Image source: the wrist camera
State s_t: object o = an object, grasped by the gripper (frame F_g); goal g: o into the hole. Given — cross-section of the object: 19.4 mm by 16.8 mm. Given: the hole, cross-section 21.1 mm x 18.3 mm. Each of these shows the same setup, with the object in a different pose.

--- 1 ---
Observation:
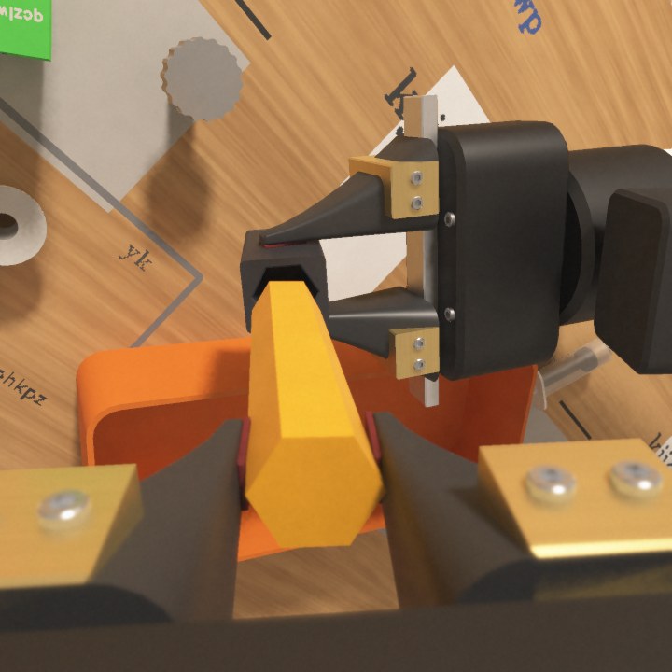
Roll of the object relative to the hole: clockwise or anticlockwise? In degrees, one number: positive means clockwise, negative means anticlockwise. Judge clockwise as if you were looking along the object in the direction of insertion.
5

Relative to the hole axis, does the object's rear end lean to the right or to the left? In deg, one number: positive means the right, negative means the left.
1

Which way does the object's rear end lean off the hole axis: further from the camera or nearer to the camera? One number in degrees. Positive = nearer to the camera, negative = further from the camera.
3
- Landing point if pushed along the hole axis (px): (284,288)

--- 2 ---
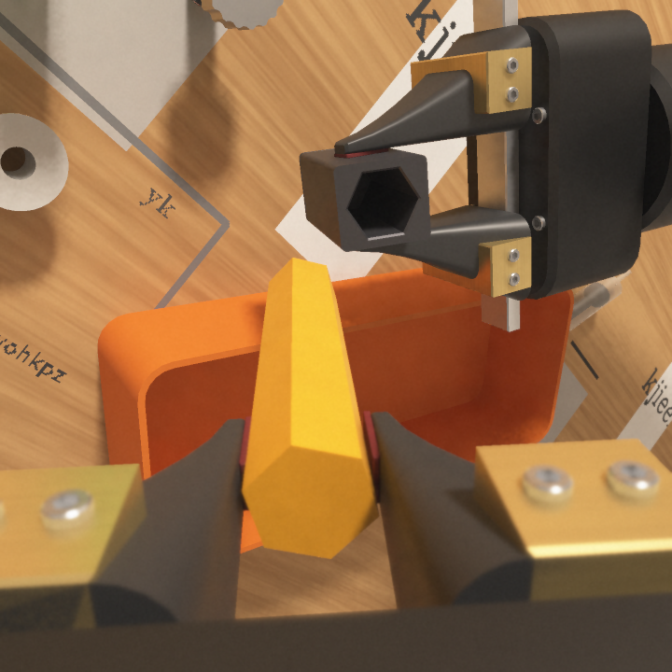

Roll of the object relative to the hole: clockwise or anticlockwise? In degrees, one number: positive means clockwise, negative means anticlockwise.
20

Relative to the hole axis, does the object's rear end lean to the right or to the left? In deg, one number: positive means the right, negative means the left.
-10

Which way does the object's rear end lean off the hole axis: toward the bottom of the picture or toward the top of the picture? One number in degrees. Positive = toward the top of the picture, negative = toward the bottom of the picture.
-1
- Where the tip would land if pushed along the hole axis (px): (301,287)

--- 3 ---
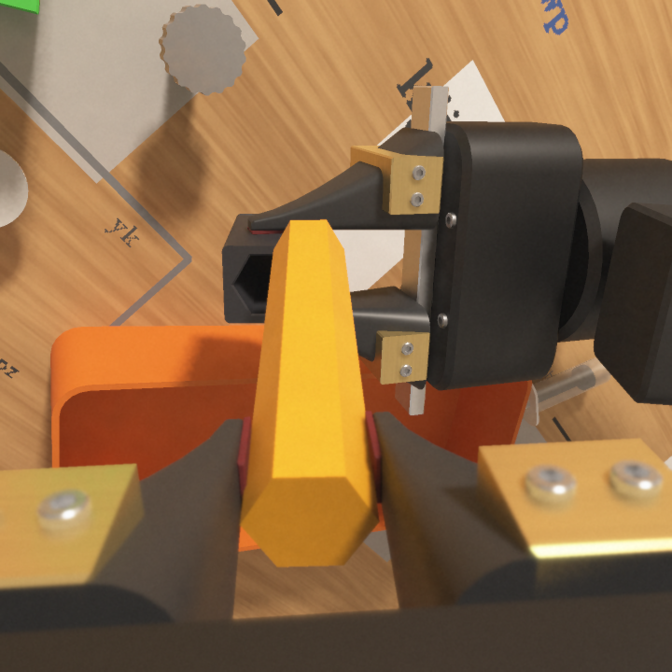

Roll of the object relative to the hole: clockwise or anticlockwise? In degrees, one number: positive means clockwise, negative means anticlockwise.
-1

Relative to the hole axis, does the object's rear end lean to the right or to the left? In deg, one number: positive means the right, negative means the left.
-1

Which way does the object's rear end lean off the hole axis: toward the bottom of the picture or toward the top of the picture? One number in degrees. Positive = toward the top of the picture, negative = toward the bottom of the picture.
-8
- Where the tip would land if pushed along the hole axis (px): (308,239)

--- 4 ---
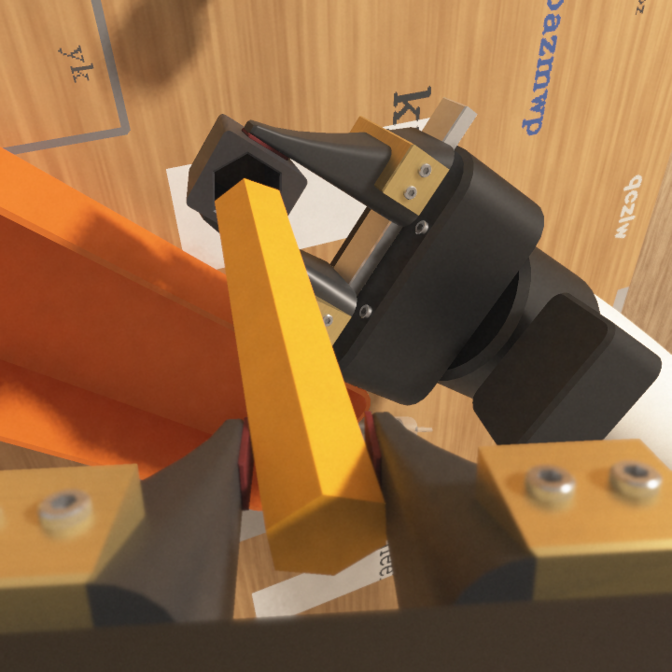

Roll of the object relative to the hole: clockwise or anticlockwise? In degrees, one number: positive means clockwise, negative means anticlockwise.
-10

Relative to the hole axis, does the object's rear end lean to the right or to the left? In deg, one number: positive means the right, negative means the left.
2

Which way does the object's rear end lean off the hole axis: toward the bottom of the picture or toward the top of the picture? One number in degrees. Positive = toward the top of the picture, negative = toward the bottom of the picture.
-14
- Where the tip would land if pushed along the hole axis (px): (246,200)

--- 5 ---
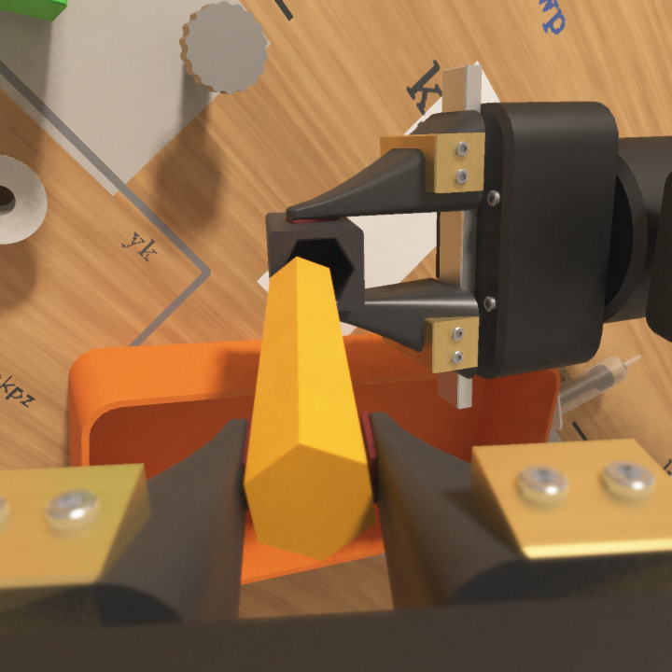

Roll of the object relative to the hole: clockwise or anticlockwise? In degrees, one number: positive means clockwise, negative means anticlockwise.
23

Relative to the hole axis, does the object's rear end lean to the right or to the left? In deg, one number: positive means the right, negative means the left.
-3

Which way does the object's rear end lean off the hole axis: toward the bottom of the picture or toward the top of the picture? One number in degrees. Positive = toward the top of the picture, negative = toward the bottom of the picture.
-4
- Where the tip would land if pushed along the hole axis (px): (301,286)

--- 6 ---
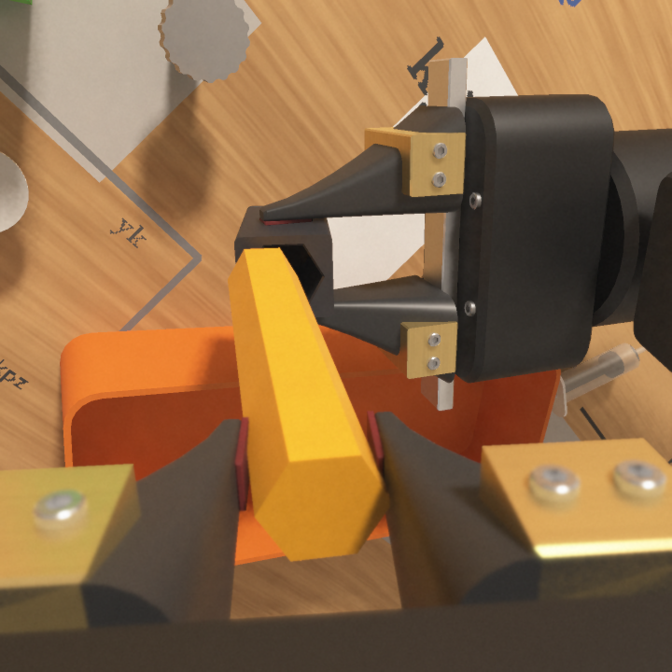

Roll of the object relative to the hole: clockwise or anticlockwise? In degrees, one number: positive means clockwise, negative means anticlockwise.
2

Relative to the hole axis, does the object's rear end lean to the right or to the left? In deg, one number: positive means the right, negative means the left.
8

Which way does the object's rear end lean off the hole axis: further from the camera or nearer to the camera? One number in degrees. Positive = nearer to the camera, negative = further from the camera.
-2
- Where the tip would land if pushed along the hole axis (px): (263,276)

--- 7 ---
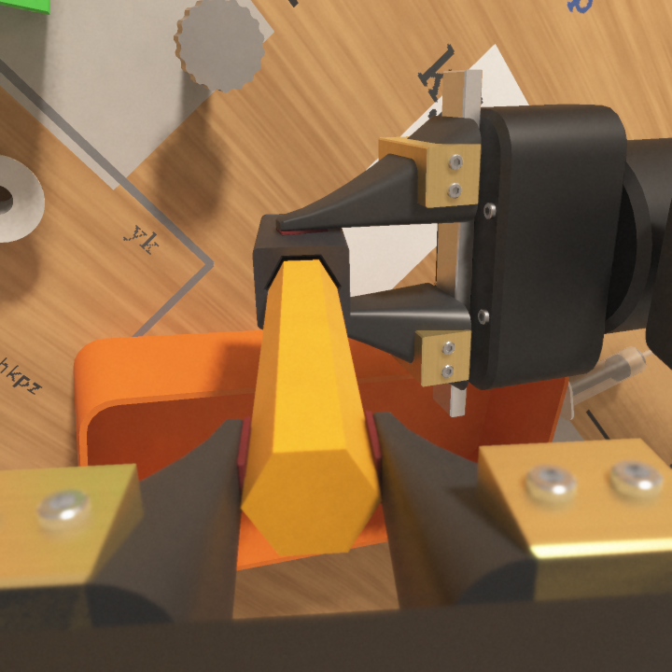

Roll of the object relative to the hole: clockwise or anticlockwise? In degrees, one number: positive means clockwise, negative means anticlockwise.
0

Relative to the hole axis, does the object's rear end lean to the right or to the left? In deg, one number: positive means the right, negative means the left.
0

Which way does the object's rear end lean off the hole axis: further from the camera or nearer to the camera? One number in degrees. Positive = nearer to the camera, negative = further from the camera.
0
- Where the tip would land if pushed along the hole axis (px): (302,288)

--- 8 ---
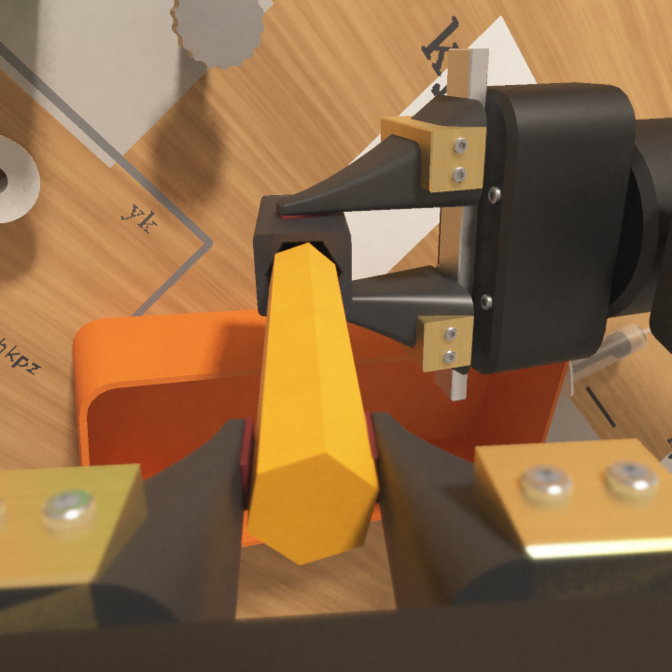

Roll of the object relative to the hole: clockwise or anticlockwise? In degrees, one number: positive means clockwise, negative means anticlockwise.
-17

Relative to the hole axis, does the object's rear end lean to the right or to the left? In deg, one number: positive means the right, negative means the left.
0

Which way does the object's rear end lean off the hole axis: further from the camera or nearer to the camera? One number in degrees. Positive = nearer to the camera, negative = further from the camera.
0
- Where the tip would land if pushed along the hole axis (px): (302,275)
